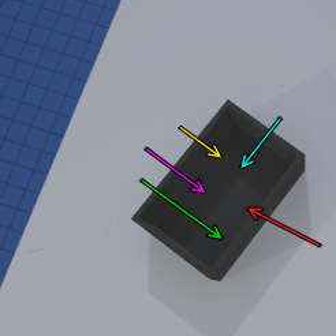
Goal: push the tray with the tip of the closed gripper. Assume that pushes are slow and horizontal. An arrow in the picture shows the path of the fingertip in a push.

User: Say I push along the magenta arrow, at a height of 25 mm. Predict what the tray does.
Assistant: It slides, and turns counterclockwise by about 10° (seen from above).
